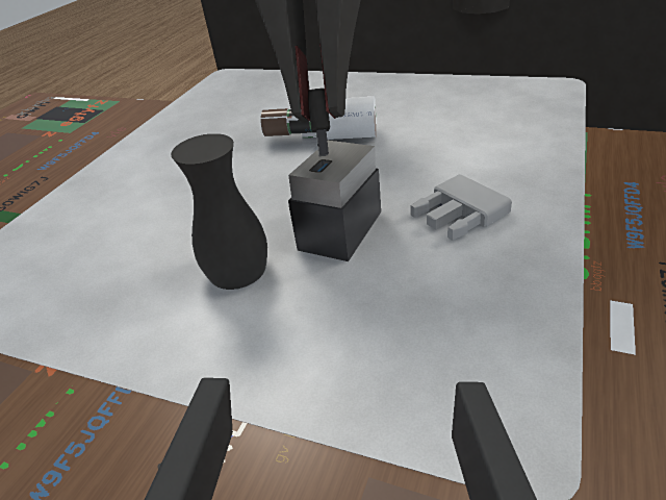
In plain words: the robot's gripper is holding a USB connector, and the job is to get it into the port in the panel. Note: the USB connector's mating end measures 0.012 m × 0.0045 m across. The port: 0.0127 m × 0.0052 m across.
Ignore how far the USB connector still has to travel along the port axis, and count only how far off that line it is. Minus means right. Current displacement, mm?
-1.9 mm
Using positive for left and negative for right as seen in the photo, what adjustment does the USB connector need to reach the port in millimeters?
+1.9 mm
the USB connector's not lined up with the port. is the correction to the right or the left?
to the left
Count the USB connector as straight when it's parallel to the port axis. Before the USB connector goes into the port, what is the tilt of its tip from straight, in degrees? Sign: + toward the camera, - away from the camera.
+28°
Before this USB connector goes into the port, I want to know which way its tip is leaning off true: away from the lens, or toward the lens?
Toward the lens
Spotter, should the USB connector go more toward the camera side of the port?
No
